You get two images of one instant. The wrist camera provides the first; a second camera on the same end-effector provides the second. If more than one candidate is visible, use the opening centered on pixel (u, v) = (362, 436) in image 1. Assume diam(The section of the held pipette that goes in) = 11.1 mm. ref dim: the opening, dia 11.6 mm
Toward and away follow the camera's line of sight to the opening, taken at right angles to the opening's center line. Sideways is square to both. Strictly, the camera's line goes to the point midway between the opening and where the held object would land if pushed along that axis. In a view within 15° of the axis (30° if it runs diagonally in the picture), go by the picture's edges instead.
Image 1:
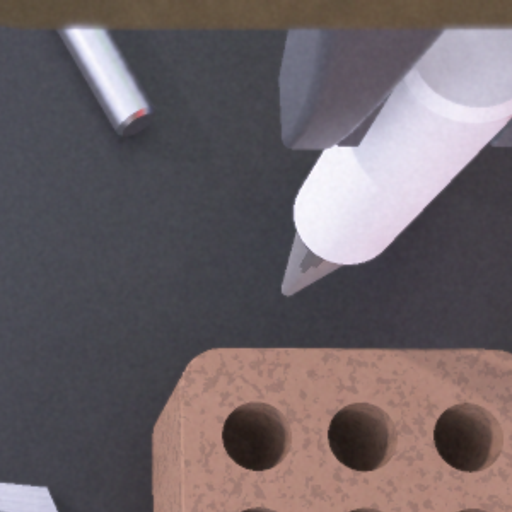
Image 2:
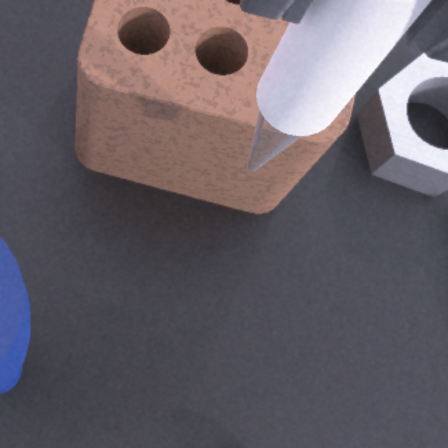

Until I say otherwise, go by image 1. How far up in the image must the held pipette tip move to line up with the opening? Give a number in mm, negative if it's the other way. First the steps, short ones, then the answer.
Tip at [287, 289], opening at [362, 436]
Gap along the axis ≈ 1.7 mm
Pushed straight in, it lands at [285, 292]
Its miss has a component of 144.6 px up in the image
Scale that way ≈ 5.86 px/mm
Offset = 144.6 / 5.86 = 24.7 mm
Answer: -24.7
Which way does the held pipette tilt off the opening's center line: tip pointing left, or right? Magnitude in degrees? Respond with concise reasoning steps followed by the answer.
Tip at [287, 289]
50 mm back along its center line: [382, 167]
If it were straight, that would be at [379, 167]
The difference has a component of 2.9 px right
At about 8.46 px/mm, that's 2.9 / 8.46 = 0.3 mm
Its tail end leans asin(0.3 / 50) = 0° that way
Answer: 0°
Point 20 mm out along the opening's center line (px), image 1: [402, 417]
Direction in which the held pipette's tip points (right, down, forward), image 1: [-0.01, 0.17, 0.99]
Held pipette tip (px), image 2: [252, 166]
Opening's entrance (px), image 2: [221, 50]
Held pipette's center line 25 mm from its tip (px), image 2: [283, 119]
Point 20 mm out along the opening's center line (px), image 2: [241, 1]
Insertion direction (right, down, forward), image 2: [-0.01, 0.23, 0.97]
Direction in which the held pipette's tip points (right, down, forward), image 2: [0.00, 0.23, 0.97]
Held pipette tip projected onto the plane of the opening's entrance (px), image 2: [250, 168]
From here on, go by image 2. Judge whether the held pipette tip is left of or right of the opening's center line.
Right
